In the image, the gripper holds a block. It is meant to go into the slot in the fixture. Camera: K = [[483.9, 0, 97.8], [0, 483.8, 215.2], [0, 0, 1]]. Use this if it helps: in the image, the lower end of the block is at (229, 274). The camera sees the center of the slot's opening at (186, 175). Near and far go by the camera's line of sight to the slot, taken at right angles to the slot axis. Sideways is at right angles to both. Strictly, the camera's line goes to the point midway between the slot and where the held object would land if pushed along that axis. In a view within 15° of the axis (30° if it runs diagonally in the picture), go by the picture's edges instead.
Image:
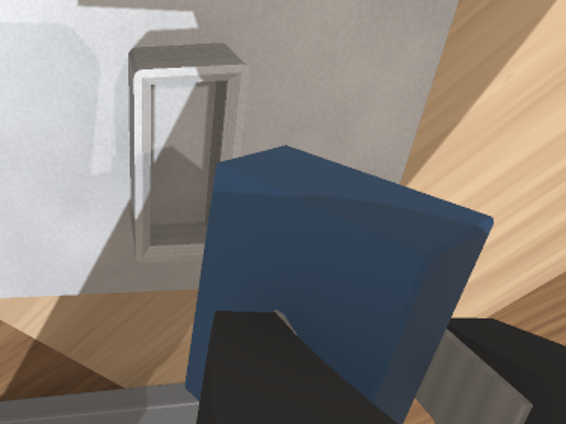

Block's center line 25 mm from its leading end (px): (400, 386)
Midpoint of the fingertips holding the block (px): (342, 346)
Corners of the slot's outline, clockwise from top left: (152, 87), (230, 83), (214, 247), (150, 250)
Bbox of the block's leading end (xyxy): [184, 147, 280, 382]
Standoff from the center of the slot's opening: 38.8 mm
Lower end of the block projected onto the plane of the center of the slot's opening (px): (186, 158)
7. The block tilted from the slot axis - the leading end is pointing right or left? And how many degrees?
Left, 31 deg
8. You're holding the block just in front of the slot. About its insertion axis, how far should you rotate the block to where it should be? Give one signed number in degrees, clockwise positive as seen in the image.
-6°
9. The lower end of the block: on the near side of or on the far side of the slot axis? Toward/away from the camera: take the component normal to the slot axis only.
Near side
